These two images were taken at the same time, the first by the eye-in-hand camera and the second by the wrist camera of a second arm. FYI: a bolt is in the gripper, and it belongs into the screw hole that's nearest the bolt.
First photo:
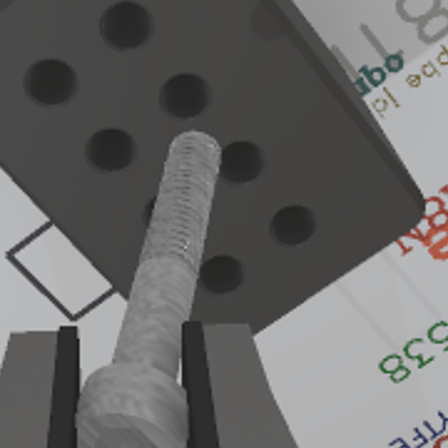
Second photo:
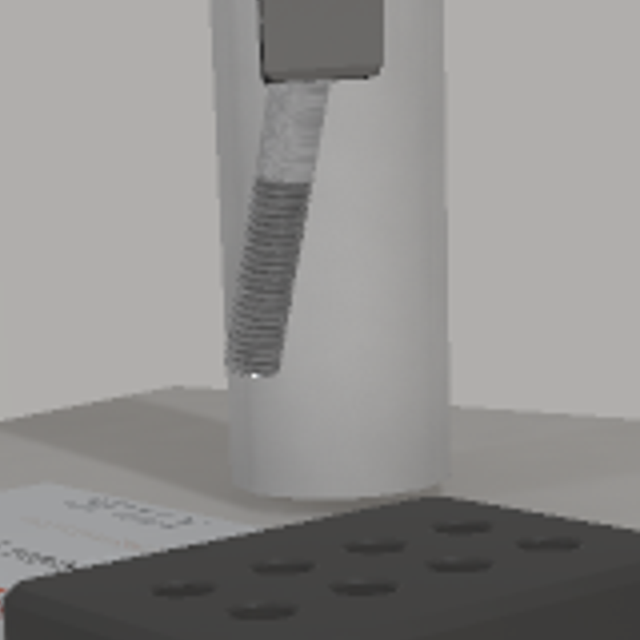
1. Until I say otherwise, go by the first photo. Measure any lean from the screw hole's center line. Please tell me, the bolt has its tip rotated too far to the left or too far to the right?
Too far to the right.

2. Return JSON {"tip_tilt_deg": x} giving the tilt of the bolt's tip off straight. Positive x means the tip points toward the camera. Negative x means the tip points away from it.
{"tip_tilt_deg": 9}

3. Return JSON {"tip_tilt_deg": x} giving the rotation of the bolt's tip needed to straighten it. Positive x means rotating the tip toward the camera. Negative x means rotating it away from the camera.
{"tip_tilt_deg": -9}

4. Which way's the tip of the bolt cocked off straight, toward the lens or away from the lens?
Toward

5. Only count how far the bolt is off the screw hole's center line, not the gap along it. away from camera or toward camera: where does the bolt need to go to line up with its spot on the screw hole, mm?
away from camera, 2.5 mm

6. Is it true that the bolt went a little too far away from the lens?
No

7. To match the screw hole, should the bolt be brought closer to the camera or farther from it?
Farther
